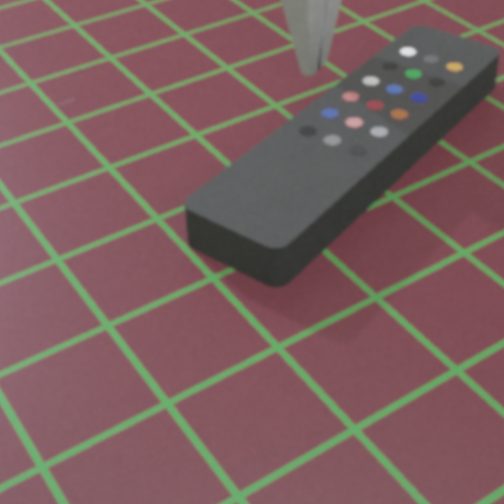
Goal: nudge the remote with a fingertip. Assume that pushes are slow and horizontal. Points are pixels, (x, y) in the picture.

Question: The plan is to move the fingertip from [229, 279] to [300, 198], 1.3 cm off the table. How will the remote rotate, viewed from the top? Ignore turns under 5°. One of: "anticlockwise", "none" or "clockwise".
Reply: none
